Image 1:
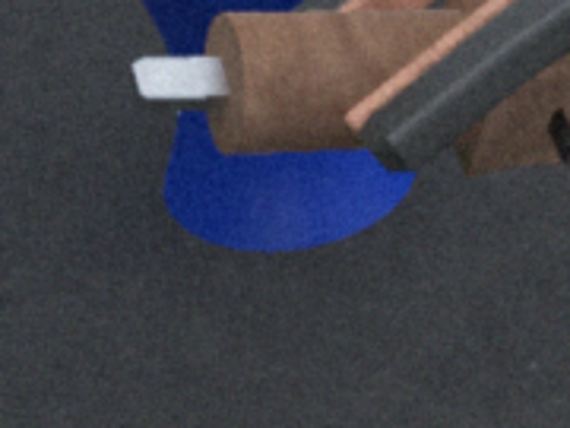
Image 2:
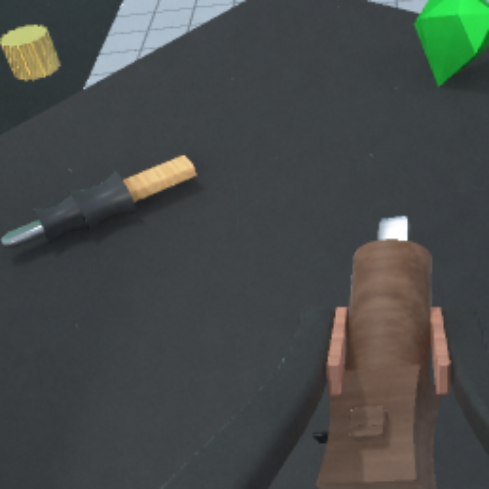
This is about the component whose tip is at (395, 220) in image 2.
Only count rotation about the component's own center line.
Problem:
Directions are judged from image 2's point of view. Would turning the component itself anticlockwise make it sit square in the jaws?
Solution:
no
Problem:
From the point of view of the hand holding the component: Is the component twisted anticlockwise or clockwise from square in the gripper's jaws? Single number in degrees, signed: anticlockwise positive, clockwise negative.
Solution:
18
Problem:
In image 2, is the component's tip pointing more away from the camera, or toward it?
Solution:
away
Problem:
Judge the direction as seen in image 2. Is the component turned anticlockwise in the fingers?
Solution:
yes
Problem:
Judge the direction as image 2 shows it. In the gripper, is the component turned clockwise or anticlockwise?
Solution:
anticlockwise
